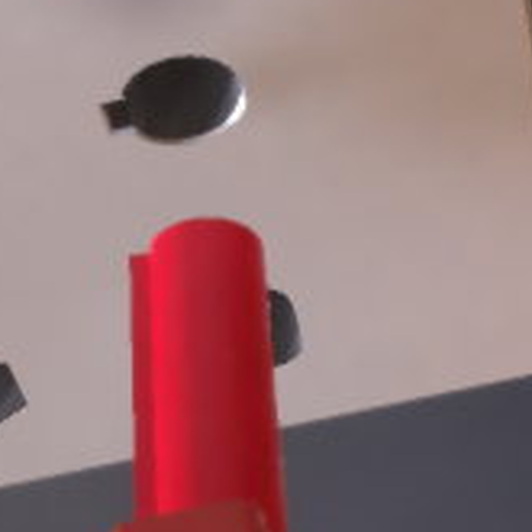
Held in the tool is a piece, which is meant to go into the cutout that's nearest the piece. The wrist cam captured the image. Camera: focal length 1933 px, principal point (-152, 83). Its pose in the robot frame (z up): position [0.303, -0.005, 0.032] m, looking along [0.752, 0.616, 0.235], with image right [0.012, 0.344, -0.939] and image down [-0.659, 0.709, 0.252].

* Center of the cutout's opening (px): (181, 101)
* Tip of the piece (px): (206, 252)
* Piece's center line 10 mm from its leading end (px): (213, 380)
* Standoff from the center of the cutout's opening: 14.4 mm
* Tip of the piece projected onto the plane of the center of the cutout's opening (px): (177, 98)
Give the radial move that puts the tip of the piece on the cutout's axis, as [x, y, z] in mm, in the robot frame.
[0.0, 0.4, -0.2]
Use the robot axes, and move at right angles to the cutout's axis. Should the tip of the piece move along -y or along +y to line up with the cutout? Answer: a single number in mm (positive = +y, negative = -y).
0.4
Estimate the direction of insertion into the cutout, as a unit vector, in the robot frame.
[1.00, -0.06, 0.00]
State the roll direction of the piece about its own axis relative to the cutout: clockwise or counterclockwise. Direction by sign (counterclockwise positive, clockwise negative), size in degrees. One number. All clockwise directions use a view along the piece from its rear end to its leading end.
0.0
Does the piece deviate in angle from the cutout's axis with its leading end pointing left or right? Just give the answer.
Right
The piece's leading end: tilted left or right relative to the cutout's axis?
Right
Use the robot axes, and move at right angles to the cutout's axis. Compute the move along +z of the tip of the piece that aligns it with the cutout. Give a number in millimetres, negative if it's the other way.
-0.2
